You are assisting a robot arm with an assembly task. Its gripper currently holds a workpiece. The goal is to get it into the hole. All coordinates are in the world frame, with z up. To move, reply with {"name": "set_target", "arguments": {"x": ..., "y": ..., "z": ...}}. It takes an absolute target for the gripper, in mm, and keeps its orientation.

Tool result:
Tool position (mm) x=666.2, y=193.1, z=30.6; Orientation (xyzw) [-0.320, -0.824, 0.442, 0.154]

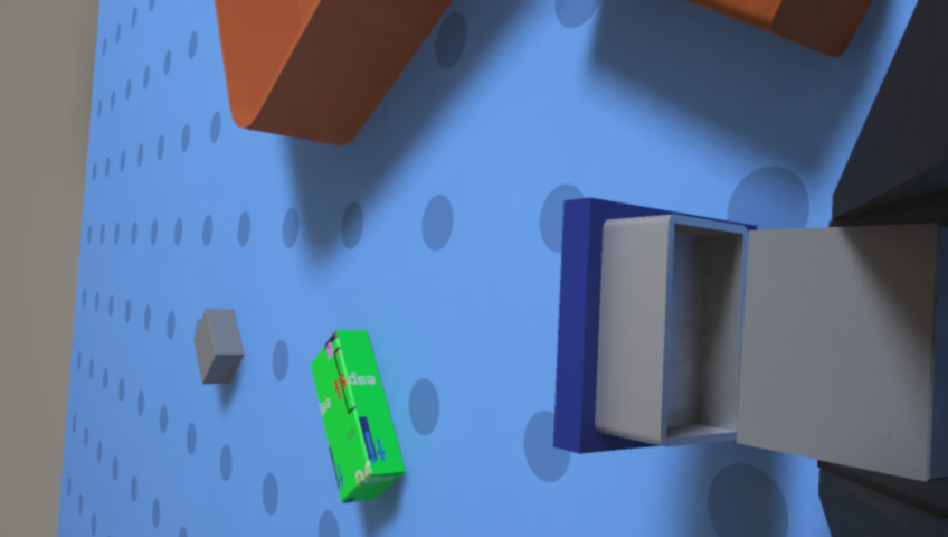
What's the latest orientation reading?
[-0.320, -0.824, 0.442, 0.154]
